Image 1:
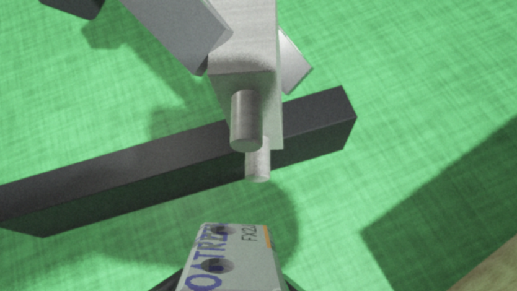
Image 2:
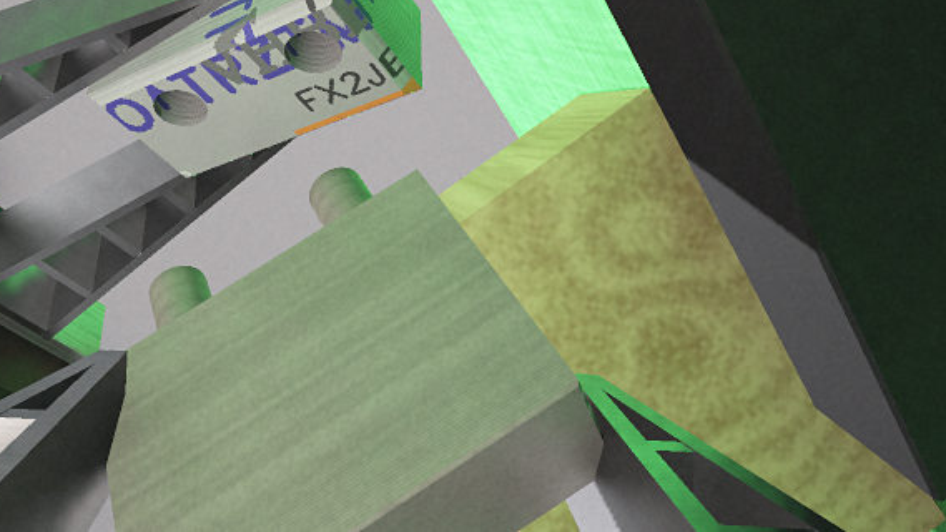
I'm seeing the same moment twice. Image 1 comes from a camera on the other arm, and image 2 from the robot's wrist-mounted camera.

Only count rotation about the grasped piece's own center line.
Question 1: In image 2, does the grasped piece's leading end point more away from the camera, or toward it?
away
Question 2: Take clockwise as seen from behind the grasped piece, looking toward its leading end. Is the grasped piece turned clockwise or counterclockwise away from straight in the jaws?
counterclockwise
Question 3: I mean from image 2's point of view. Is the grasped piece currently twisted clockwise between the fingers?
no
